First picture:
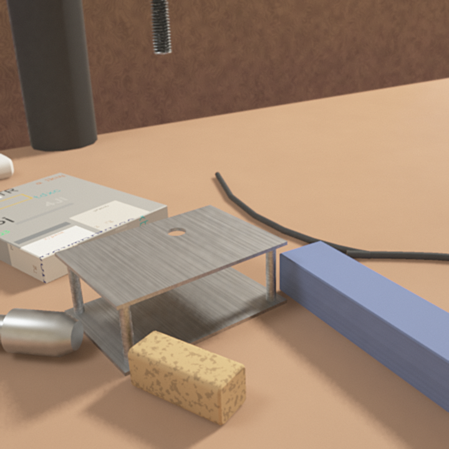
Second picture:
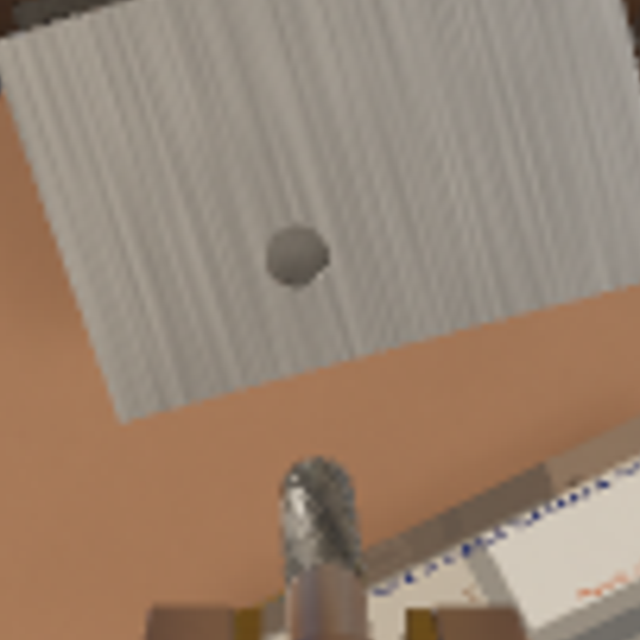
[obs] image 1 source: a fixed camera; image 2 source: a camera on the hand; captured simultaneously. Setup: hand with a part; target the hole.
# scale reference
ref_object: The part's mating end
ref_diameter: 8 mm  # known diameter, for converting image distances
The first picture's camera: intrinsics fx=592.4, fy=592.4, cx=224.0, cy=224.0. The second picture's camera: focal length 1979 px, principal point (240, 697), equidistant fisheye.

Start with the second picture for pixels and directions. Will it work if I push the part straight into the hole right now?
Yes. It's lined up and straight, so push it straight in.
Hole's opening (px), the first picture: (176, 231)
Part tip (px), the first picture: (162, 52)
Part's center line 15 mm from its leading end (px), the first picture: (160, 16)
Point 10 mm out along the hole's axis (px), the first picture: (174, 212)
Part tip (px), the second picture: (317, 489)
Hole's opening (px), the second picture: (297, 256)
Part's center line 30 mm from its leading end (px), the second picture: (327, 617)
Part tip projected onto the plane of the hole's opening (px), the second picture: (296, 257)
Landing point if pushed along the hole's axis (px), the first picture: (176, 231)
